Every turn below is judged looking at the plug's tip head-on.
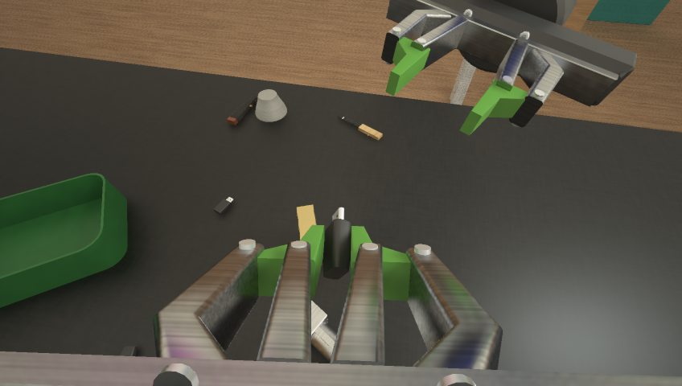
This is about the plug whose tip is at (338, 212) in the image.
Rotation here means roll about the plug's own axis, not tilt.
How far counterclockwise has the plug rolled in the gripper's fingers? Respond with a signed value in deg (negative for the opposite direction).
+23.9

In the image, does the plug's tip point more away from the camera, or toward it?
away
